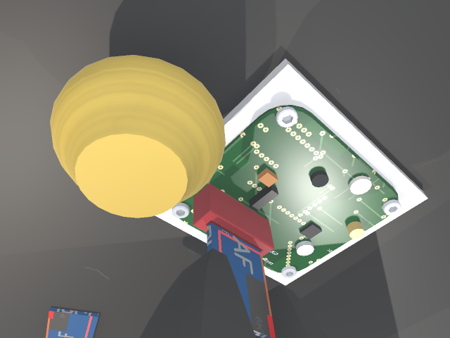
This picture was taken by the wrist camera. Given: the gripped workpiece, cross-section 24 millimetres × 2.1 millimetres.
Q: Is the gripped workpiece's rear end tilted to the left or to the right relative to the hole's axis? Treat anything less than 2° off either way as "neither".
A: neither
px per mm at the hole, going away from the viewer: 1.9

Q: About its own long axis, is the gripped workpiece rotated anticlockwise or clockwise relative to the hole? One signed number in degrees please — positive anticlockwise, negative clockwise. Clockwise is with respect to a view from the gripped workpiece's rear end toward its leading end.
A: 0

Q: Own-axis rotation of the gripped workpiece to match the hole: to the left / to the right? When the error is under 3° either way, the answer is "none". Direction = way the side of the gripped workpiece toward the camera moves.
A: none

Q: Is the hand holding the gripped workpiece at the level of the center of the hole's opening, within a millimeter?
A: yes
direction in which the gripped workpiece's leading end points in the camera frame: [-0.06, -0.63, 0.77]
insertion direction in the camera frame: [-0.05, -0.63, 0.77]
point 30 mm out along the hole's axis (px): (243, 320)
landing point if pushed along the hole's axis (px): (234, 238)
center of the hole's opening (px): (235, 238)
